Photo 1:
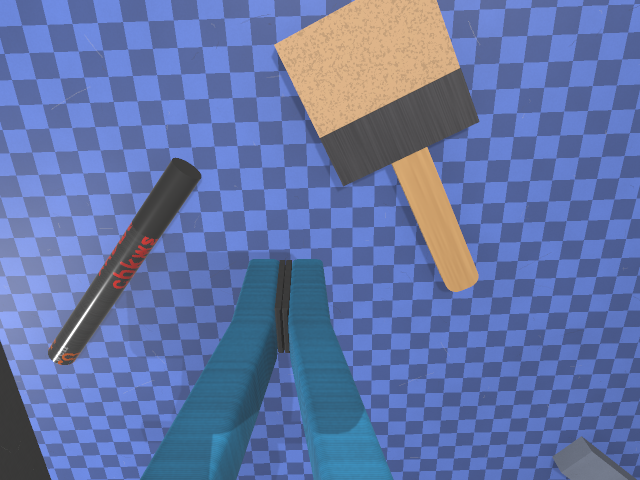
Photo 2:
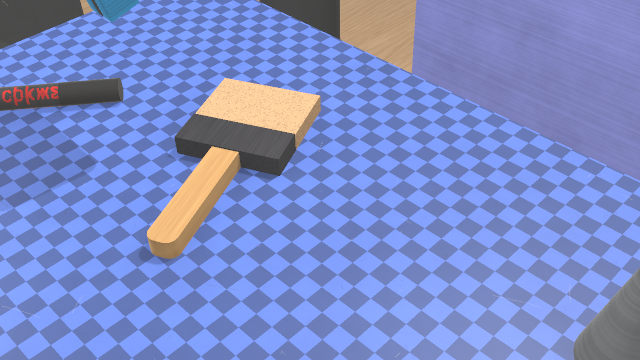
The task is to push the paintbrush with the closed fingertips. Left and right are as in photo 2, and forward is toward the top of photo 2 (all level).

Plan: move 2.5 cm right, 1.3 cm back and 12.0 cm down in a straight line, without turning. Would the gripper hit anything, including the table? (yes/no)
yes
